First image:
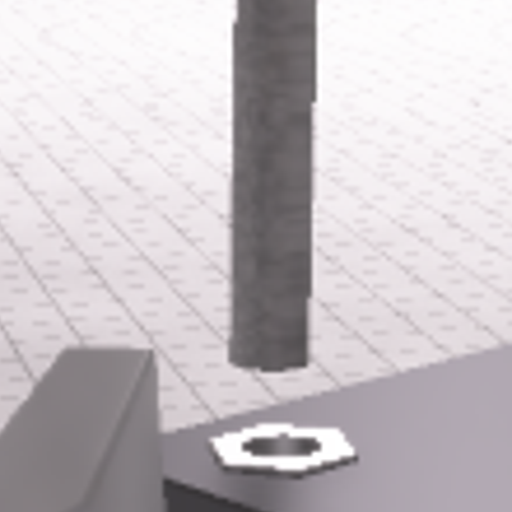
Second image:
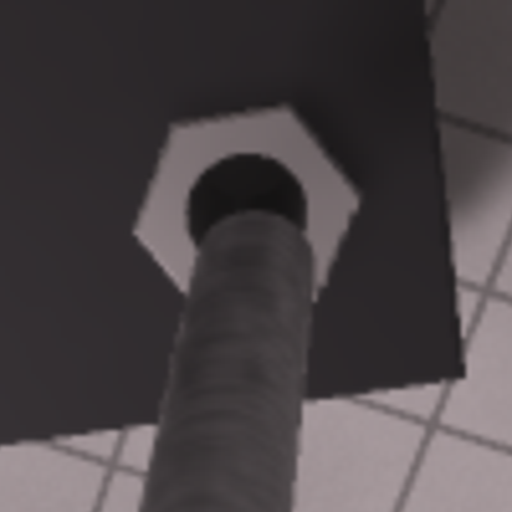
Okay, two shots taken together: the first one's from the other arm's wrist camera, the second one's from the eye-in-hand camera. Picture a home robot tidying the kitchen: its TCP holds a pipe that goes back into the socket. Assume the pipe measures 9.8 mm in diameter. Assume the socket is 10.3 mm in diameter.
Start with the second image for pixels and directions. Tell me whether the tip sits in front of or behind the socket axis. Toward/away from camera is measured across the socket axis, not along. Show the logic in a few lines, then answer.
The second image: tip at (254, 269), socket at (246, 214)
The first image: tip at (269, 362), socket at (282, 446)
Let g be the gap along the axis, d the offset away from the second image's camera, and s the offset to the right in the second image
s ≈ 0.6 mm
In the second image it looks 4.4 mm out along the axis: 0.26 g + 0.97 d - 0.01 s = 4.4
In the first image it looks 10.2 mm out along the axis: 0.95 g + 0.25 d - 0.17 s = 10.2
Solving: g = 10.4 mm, d = 1.8 mm
Answer: Behind
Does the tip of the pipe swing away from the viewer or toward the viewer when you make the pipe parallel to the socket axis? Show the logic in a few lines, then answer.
If it were straight, the pipe would be seen about 16° from end-on
It's seen about 18° from end-on
Its back end leans 18 - 16 = 2° away from the viewer, so its tip points toward the viewer
Answer: Away
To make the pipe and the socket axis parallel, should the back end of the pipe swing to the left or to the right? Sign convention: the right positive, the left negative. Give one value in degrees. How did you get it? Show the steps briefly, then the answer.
Tip at (254, 269)
30 mm back along its center line: (233, 402)
If it were straight, that would be at (256, 389)
The difference has a component of 22.6 px to the left
At about 14.22 px/mm, that's 22.6 / 14.22 = 1.6 mm
Its back end leans asin(1.6 / 30) = 3° that way, so its tip points to the right
Answer: 3
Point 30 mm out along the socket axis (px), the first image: (280, 205)
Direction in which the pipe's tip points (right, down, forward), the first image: [-0.04, 0.97, 0.25]
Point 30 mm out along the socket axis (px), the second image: (247, 321)
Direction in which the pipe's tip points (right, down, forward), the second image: [0.12, -0.47, 0.87]
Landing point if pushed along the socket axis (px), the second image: (254, 235)
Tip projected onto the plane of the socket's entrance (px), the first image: (269, 443)
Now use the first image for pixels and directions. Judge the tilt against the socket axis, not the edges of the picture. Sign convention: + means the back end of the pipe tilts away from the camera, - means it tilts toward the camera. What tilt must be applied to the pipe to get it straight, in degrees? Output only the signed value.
-3
